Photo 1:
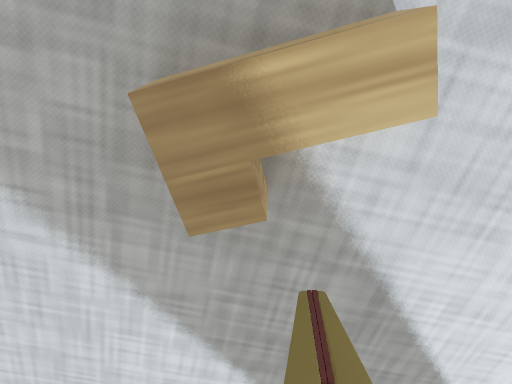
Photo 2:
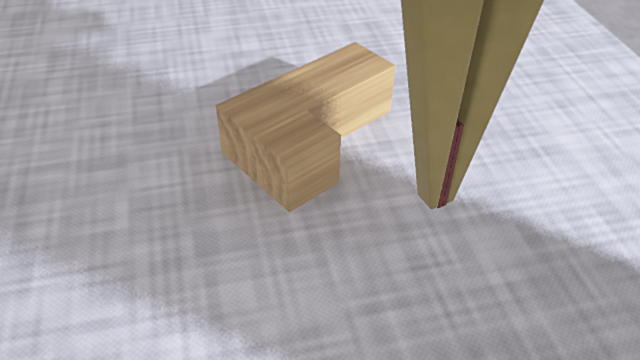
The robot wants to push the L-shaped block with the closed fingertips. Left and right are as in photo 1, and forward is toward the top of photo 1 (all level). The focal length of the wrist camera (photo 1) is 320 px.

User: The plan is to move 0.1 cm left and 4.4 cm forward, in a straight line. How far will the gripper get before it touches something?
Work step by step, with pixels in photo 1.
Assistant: Path of the gripper's tip: [311, 297] to [318, 193]
Height above the table: 1.7 cm to 1.7 cm
Nothing is in the way.
Answer: All the way

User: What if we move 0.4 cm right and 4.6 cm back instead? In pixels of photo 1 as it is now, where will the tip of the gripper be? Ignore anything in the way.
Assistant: [312, 374]

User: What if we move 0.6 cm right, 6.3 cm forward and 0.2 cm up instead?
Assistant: [349, 136]
